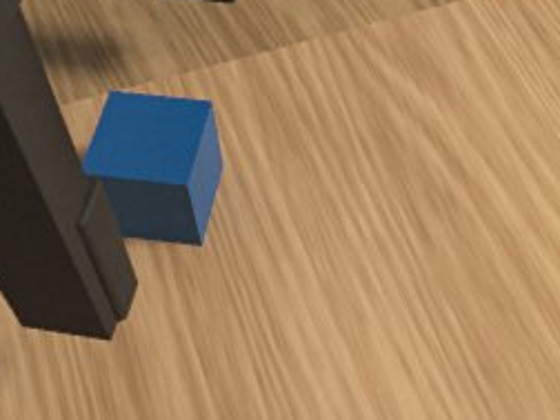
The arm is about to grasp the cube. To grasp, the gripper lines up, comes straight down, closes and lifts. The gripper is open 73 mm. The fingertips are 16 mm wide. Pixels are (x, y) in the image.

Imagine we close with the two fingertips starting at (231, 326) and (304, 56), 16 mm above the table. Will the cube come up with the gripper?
No
